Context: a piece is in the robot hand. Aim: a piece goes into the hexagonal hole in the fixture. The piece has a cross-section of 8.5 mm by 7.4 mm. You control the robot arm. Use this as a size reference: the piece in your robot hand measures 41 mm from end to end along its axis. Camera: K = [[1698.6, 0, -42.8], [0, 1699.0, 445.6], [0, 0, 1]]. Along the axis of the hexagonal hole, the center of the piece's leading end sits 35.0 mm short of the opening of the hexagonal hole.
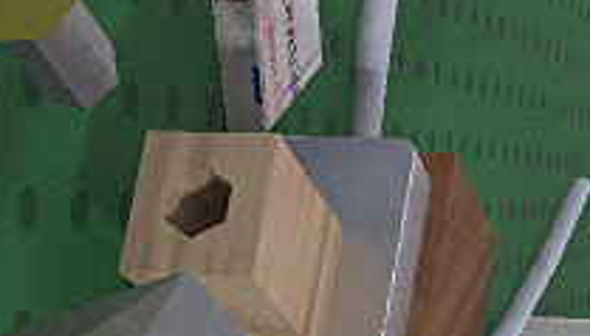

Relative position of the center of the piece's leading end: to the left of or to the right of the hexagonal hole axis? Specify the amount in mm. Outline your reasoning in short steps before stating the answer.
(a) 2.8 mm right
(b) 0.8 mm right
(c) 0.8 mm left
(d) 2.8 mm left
Tip at (81, 74), hexagonal hole at (197, 202)
Gap along the axis ≈ 35.0 mm
Pushed straight in, it lands at (191, 202)
Its miss has a component of 6.6 px left
Scale that way ≈ 8.01 px/mm
Offset = 6.6 / 8.01 = 0.8 mm
Final answer: c
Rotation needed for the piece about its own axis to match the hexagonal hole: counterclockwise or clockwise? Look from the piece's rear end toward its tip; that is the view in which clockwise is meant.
Clockwise
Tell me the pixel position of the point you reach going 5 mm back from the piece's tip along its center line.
(65, 52)
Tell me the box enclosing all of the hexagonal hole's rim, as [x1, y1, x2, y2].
[164, 169, 231, 236]
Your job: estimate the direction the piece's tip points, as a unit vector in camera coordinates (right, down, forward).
[0.39, 0.25, 0.88]
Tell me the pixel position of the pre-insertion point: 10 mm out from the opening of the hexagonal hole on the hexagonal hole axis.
(170, 169)
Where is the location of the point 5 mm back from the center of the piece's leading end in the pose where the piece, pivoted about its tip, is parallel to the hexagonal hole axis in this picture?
(63, 52)
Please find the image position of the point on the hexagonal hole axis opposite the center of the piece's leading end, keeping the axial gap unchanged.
(89, 74)
